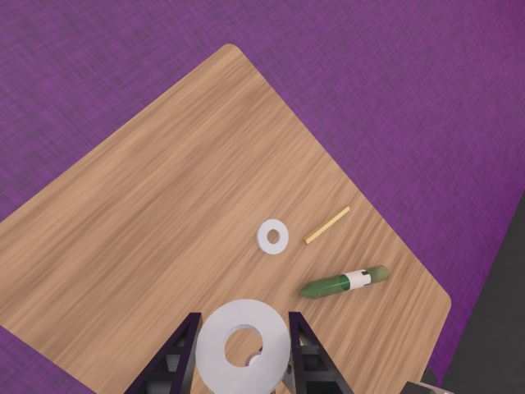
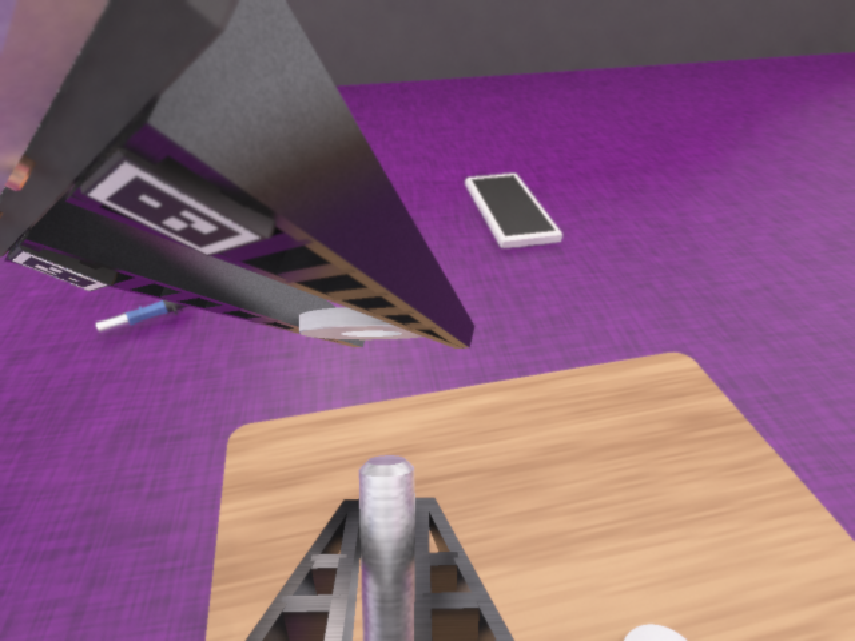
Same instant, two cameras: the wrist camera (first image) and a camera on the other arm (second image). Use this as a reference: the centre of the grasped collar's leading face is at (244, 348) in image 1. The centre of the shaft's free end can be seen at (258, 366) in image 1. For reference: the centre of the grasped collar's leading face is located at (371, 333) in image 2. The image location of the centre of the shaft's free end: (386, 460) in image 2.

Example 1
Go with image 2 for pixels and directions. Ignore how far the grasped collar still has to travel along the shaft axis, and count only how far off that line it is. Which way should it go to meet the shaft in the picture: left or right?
Right

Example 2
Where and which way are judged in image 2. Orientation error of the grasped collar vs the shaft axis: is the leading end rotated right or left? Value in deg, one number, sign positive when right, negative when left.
-1

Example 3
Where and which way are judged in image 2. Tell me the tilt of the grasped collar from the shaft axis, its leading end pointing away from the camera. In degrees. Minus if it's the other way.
-6

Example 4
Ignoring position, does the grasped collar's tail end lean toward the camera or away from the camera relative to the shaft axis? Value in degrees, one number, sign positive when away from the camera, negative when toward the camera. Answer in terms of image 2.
6

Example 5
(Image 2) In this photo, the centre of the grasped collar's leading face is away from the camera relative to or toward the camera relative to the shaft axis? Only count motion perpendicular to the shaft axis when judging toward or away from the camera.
away
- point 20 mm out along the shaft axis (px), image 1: (257, 355)
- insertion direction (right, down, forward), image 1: [0.04, 0.64, 0.76]
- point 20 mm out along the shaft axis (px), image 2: (384, 374)
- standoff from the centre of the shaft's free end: 29.6 mm
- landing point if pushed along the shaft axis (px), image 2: (374, 457)
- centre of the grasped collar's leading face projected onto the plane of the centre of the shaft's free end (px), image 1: (248, 365)

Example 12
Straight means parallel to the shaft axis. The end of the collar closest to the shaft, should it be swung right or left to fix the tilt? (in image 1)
It should be swung left.
